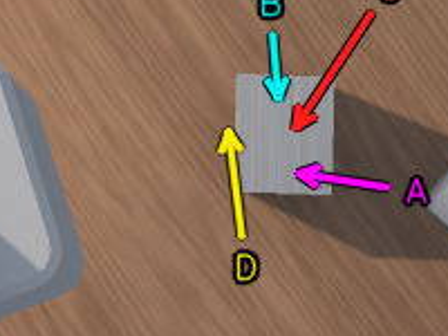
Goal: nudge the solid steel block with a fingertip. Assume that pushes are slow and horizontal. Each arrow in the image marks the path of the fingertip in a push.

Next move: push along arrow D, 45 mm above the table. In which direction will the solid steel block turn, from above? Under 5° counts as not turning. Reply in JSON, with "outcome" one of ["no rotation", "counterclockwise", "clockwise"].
{"outcome": "clockwise"}
